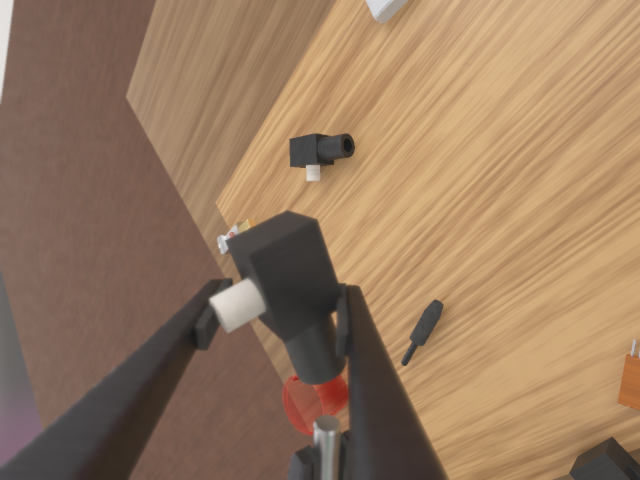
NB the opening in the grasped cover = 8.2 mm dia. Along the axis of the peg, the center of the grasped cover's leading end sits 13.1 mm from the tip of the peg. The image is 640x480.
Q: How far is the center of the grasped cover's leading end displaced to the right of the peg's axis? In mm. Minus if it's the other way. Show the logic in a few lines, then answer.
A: Leading end at (322, 366), peg at (327, 422)
Gap along the axis ≈ 13.1 mm
Pushed straight on, it lands at (320, 404)
Its miss has a component of 7.4 px to the left
Scale that way ≈ 3.58 px/mm
Offset = 7.4 / 3.58 = 2.1 mm
=> -2.1
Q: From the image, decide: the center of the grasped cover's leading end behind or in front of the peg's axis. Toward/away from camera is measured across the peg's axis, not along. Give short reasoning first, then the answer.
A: Leading end at (322, 366), peg at (327, 422)
Gap along the axis ≈ 13.1 mm
Pushed straight on, it lands at (320, 404)
Its miss has a component of 17.9 px away from the viewer
Scale that way ≈ 2.6 px/mm
Offset = 17.9 / 2.6 = 6.9 mm
=> Behind
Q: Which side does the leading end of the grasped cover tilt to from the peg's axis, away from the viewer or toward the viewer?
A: Away
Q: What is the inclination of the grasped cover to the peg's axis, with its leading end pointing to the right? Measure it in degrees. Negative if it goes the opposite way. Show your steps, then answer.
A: Leading end at (322, 366)
30 mm back along its center line: (286, 274)
If it were straight, that would be at (325, 266)
The difference has a component of 38.2 px to the left
At about 3.98 px/mm, that's 38.2 / 3.98 = 9.6 mm
Its tail end leans asin(9.6 / 30) = 19° that way, so its leading end points to the right
=> 19
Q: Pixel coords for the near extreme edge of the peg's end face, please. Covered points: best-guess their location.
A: (327, 431)
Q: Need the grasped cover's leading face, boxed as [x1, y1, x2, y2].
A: [297, 348, 347, 385]
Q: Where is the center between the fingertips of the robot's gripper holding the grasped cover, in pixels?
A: (285, 290)
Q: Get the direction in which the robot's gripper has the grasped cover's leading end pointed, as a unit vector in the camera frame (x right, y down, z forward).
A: [0.30, 0.88, 0.38]
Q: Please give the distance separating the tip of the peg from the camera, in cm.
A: 12.4 cm
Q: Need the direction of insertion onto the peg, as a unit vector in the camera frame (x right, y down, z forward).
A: [-0.03, 0.94, 0.34]
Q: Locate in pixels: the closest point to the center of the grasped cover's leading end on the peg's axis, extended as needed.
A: (329, 382)
